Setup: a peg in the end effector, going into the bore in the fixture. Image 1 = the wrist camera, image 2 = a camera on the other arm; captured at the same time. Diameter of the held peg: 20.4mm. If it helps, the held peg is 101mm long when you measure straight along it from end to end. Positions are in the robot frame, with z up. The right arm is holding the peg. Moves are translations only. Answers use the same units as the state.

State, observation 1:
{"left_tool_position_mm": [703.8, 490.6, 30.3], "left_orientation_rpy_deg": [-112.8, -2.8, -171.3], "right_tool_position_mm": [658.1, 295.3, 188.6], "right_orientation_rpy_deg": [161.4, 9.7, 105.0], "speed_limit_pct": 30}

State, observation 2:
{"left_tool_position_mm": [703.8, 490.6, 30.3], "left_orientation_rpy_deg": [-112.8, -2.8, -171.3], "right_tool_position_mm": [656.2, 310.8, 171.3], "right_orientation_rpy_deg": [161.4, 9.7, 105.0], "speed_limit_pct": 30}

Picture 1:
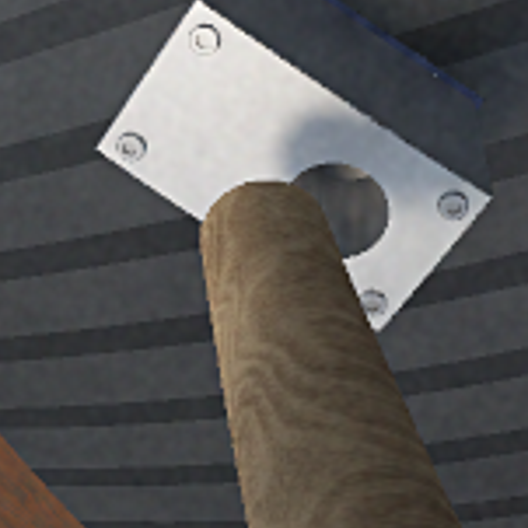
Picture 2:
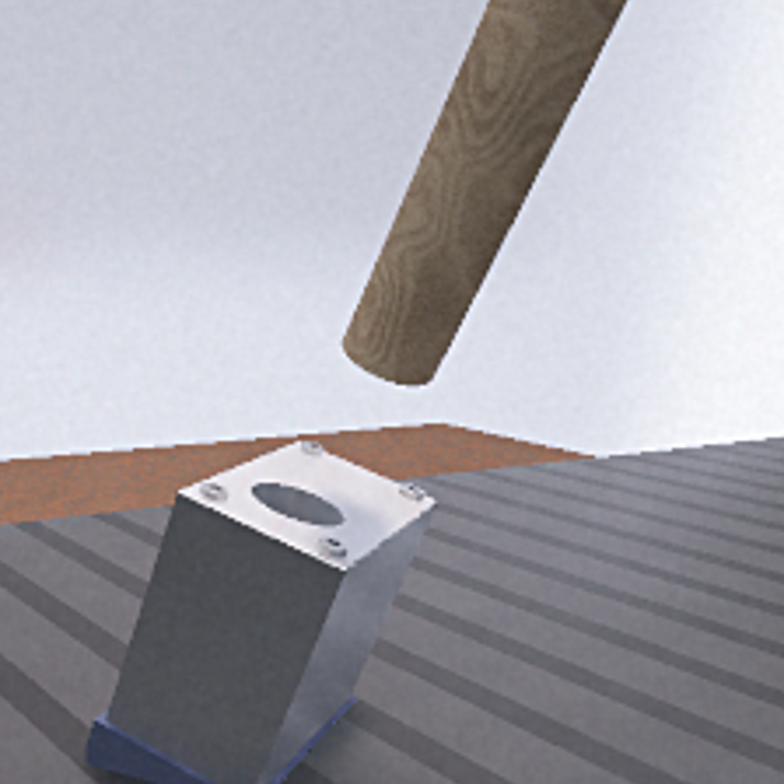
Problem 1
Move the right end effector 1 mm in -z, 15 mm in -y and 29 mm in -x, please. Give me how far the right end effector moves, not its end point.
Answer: [-29.0, -15.0, -1.0]
